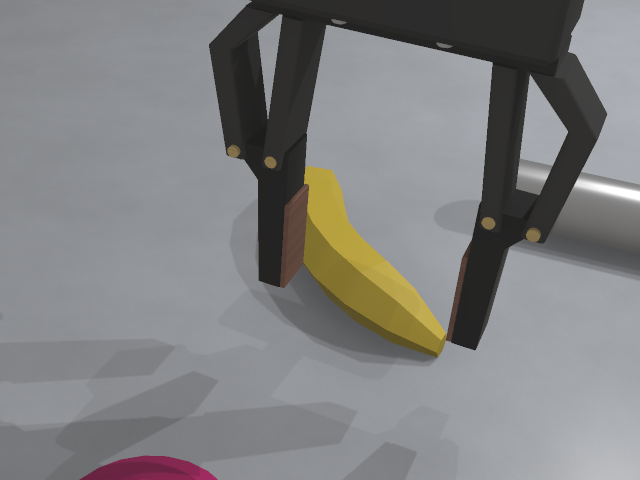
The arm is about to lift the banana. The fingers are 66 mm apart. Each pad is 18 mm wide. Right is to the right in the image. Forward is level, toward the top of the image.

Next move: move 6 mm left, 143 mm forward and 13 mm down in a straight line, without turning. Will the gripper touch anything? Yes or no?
No
